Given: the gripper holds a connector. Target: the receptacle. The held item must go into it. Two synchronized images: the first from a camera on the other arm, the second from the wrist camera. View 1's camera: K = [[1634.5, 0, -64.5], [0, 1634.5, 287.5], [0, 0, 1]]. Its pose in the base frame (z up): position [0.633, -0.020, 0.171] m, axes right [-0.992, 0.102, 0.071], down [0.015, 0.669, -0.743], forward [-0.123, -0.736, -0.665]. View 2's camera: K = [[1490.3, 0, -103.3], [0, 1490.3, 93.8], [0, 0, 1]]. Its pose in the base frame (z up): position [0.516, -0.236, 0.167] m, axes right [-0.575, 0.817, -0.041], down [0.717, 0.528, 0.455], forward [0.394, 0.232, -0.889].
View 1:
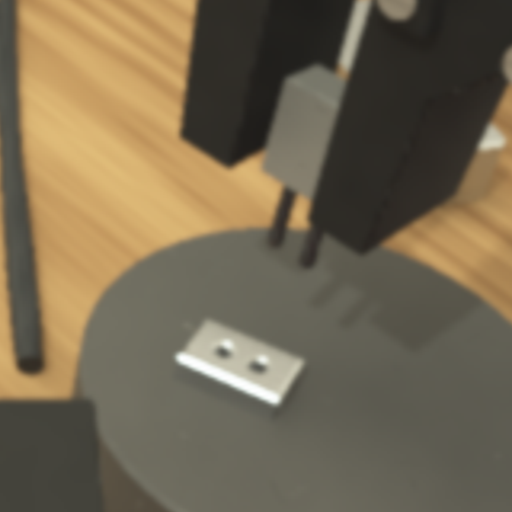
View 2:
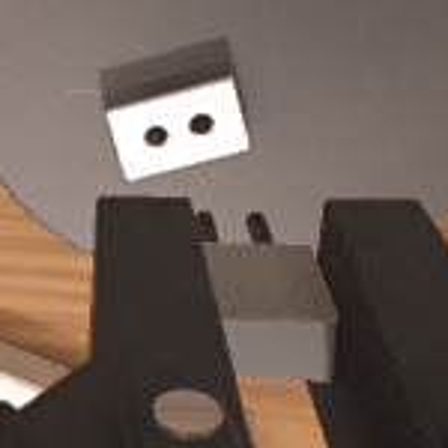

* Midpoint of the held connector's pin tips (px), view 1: [290, 253]
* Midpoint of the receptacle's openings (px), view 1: [241, 357]
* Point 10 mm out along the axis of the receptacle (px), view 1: [256, 302]
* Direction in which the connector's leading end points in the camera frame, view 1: [-0.11, 0.79, 0.60]
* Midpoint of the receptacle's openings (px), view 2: [178, 131]
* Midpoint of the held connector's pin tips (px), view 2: [229, 220]
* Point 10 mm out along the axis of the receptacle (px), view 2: [191, 176]
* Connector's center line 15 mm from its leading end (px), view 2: [252, 297]
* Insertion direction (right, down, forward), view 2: [0.04, -0.46, 0.89]
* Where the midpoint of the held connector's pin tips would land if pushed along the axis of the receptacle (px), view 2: [201, 125]
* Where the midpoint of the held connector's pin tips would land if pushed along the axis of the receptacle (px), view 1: [258, 365]
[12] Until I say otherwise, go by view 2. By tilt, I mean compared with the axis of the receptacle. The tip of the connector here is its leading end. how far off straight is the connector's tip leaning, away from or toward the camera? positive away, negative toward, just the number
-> +5°
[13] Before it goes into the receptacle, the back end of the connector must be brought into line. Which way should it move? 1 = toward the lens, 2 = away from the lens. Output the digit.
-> 2
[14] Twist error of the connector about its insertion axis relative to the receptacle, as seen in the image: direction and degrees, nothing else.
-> clockwise 17°
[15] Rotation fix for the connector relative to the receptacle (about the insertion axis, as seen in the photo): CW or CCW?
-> CCW
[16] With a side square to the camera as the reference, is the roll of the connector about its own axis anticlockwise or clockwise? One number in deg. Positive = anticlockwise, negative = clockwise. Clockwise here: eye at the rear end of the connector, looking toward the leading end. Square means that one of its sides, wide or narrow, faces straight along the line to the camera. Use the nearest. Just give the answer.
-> -19
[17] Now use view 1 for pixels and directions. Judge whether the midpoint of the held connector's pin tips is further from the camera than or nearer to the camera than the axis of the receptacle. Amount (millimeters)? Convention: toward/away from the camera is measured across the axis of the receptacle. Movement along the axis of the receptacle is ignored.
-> Nearer, 1 mm
